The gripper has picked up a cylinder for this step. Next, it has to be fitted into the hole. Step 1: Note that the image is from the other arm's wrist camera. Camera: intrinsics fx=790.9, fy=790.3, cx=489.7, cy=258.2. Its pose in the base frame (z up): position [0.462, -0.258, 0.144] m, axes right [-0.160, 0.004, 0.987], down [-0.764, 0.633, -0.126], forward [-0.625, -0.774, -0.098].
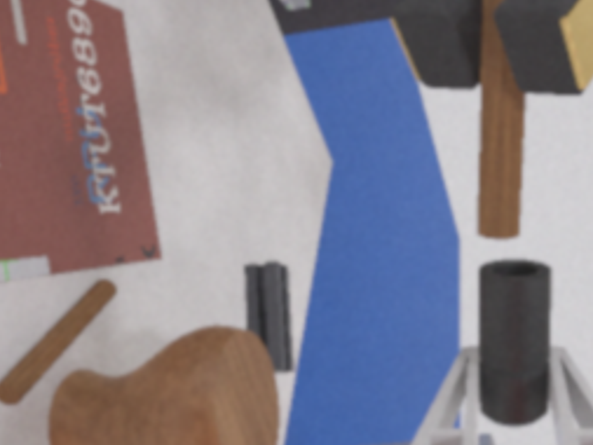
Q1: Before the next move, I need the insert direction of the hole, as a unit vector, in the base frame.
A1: [-0.91, 0.39, -0.15]
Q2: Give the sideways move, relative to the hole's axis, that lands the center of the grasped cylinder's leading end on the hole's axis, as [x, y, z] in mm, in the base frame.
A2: [2.0, 5.8, 2.8]
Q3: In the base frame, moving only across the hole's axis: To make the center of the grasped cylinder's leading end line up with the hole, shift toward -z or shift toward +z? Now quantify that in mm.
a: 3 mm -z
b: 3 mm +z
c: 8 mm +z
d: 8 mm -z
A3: b
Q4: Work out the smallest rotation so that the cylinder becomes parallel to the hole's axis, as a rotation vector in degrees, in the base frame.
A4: [1, 2, -1]
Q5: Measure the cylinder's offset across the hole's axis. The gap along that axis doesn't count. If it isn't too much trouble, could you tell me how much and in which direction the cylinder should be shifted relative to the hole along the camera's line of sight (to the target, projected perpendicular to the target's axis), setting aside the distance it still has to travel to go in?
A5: 6 mm toward the camera
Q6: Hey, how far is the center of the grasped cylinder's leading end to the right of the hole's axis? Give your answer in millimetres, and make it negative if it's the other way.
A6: -3
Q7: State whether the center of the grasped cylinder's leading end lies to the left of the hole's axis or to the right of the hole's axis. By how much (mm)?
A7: Left, 3 mm
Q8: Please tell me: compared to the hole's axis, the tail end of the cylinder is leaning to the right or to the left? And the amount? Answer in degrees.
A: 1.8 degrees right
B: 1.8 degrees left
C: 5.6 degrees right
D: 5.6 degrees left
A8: A
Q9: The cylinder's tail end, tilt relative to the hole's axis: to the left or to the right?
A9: Right
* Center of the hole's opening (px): (515, 269)
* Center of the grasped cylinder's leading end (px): (498, 233)
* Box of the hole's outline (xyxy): [492, 262, 538, 276]
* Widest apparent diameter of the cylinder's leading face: 43 px
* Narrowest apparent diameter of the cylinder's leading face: 12 px
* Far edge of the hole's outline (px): (515, 262)
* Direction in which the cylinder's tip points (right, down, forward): [-0.03, 0.95, 0.30]
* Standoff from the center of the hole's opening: 4 mm
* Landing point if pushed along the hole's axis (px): (498, 257)
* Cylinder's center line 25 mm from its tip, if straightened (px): (498, 69)
